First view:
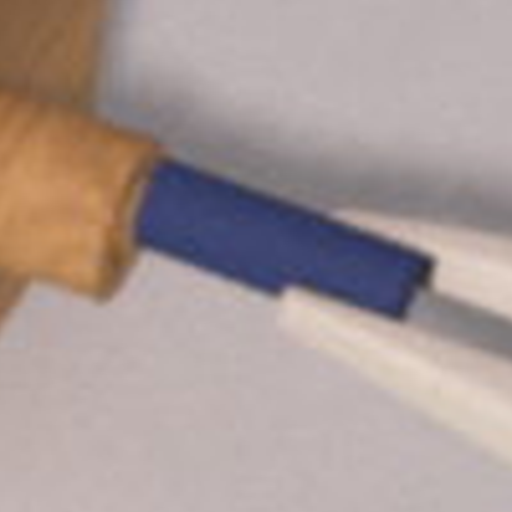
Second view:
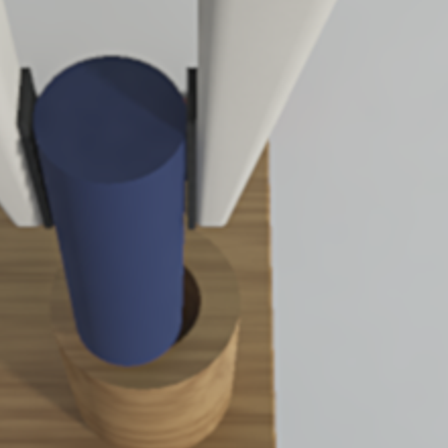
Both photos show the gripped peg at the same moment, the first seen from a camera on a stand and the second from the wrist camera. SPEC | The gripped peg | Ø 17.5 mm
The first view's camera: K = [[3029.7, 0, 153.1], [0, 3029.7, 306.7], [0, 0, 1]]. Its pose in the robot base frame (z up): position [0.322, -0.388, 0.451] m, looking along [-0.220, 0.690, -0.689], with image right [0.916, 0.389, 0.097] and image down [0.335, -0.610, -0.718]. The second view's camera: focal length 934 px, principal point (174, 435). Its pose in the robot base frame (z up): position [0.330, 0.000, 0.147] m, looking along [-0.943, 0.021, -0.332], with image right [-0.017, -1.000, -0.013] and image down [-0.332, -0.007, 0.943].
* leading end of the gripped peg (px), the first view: (151, 201)
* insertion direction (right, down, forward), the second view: [0.02, 0.33, 0.94]
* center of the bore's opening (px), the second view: (144, 301)
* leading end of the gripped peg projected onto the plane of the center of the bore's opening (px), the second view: (129, 324)
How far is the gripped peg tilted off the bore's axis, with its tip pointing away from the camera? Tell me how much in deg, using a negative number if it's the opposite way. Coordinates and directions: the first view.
1
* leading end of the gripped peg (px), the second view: (128, 317)
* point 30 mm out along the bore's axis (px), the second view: (134, 200)
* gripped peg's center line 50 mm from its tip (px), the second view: (111, 122)
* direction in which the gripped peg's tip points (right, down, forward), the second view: [-0.01, 0.33, 0.95]
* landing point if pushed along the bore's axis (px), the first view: (139, 197)
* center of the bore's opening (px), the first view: (131, 222)
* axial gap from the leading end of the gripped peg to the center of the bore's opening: 0.0026 m
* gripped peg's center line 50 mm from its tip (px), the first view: (401, 294)
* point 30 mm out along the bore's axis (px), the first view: (280, 276)
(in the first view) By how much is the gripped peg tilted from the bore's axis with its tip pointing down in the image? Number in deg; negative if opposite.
-1
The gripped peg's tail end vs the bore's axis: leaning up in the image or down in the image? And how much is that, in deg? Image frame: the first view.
down, 1°
